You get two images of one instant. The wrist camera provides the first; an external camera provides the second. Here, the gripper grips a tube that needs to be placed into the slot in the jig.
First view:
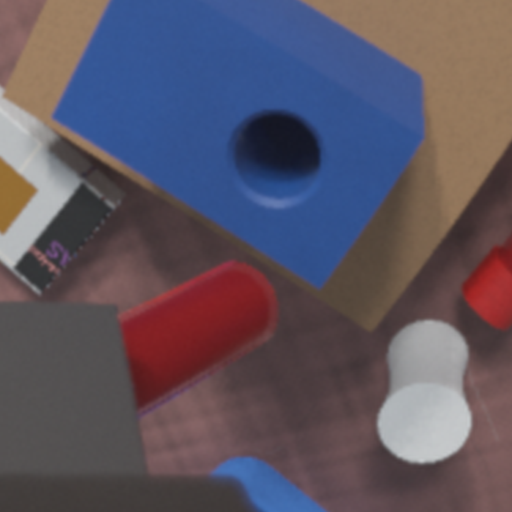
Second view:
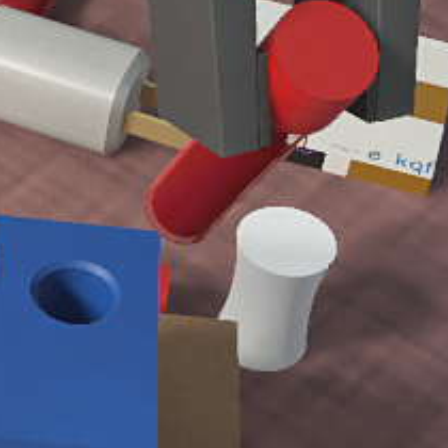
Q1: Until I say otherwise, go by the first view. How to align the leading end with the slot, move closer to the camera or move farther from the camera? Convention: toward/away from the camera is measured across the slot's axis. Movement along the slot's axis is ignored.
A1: Closer

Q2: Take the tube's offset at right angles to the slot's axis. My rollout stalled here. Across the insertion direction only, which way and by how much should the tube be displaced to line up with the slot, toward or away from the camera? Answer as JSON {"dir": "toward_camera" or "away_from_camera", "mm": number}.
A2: {"dir": "toward_camera", "mm": 17.9}

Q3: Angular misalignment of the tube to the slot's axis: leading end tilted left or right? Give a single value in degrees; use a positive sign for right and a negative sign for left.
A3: 24

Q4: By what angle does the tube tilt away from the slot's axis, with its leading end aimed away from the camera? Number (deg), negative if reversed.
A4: -9
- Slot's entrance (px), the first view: [276, 159]
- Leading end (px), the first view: [245, 301]
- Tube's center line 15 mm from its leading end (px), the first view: [184, 336]
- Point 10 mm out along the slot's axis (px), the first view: [266, 178]
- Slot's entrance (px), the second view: [75, 291]
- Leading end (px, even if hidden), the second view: [179, 210]
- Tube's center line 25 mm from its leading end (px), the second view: [229, 156]
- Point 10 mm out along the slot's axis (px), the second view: [81, 254]
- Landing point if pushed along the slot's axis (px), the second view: [166, 272]
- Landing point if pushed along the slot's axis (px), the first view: [263, 261]

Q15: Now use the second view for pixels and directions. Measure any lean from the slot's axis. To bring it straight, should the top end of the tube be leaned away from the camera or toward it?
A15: Lean it 21 degrees away from the camera.

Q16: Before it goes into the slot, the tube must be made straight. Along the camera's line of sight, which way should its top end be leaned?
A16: Away from the camera

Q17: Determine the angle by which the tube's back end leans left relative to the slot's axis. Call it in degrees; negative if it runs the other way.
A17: -14
